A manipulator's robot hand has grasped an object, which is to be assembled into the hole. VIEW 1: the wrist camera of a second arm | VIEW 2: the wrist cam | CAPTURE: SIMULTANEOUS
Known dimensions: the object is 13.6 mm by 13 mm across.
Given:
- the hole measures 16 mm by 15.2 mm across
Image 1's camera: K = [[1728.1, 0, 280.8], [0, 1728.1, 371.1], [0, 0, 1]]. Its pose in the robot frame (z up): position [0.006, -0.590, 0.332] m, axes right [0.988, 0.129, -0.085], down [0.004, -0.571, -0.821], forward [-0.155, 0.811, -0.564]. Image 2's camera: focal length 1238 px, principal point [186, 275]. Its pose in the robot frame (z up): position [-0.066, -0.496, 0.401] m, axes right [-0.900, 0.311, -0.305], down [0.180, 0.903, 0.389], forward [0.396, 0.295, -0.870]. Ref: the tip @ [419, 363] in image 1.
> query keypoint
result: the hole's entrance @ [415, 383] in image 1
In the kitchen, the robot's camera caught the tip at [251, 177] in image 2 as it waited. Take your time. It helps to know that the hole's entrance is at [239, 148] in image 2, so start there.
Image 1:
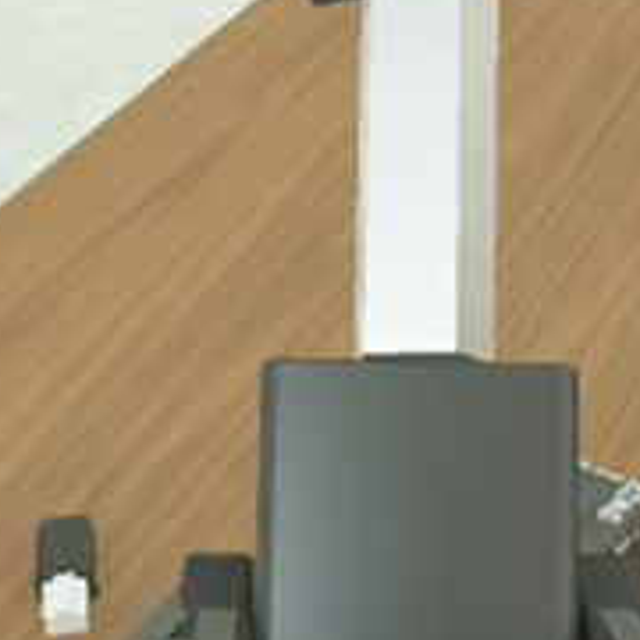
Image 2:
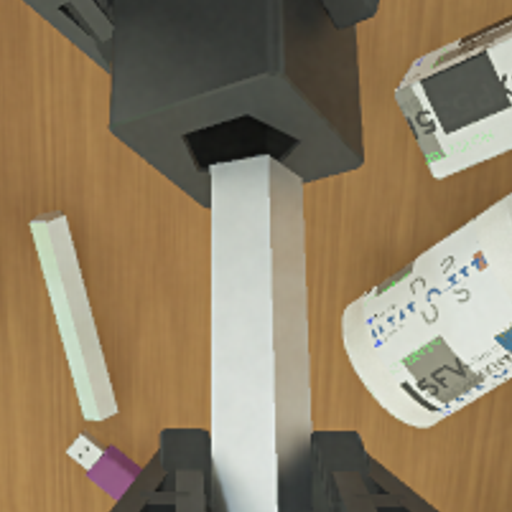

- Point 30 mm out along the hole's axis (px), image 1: [420, 71]
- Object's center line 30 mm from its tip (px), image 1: [424, 61]
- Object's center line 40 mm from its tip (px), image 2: [256, 445]
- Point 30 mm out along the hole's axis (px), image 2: [241, 344]
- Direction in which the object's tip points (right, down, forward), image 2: [0.01, -0.91, 0.42]
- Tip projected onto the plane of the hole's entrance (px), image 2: [251, 162]
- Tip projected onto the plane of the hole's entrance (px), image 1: [419, 389]
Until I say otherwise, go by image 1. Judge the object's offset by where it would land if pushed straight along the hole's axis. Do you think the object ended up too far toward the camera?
No
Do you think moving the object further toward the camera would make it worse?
No
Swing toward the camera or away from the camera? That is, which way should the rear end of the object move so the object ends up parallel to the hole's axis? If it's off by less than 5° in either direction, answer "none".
none
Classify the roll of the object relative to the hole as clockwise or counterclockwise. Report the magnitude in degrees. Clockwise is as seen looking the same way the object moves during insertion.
Clockwise, 11°
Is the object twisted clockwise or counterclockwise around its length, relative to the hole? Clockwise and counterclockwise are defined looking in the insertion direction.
Clockwise
